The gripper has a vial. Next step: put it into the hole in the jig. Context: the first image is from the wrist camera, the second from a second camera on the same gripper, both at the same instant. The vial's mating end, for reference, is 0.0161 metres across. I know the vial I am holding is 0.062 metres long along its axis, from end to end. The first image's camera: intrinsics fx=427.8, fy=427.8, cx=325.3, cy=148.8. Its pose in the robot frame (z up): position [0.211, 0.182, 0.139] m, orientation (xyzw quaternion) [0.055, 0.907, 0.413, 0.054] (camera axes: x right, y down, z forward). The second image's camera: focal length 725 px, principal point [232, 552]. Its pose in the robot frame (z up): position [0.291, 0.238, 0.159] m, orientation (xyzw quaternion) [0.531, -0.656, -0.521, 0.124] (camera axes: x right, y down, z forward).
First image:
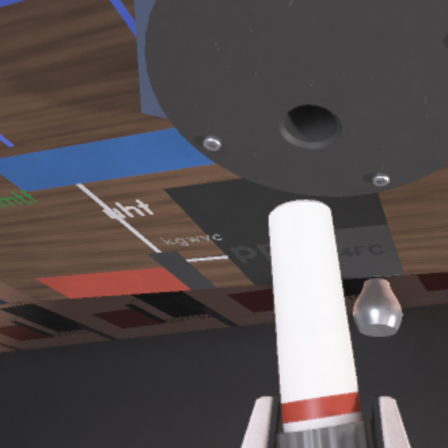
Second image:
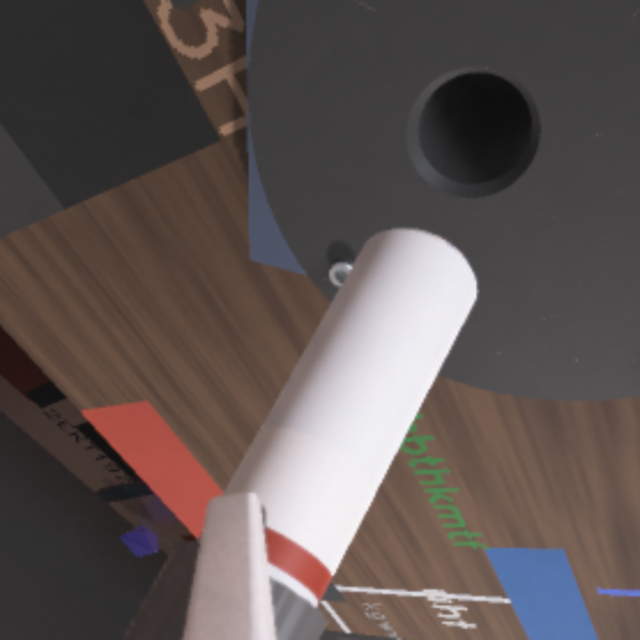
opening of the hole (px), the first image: [310, 127]
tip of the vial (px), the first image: [299, 211]
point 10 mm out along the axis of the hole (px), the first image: [307, 152]
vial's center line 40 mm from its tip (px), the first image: [318, 386]
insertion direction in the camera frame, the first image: [0.05, -0.76, 0.65]
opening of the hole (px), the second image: [470, 137]
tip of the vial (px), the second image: [420, 270]
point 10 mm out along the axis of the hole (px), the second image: [453, 176]
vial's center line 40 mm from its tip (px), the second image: [278, 532]
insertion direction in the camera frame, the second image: [0.39, -0.82, 0.43]
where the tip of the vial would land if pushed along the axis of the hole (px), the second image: [479, 133]
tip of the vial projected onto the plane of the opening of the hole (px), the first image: [308, 125]
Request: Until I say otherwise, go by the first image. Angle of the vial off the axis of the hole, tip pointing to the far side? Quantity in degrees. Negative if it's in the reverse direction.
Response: -8.8
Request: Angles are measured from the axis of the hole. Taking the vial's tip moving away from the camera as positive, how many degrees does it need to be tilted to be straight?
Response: 8.8°
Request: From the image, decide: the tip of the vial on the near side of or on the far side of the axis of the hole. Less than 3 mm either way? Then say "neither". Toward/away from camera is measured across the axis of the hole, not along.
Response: neither
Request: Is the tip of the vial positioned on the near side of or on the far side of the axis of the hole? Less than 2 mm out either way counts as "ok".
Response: ok
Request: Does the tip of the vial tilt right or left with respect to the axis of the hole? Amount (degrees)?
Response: left, 11.6°
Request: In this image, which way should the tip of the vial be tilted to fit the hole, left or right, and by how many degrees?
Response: Right, 11.6 degrees
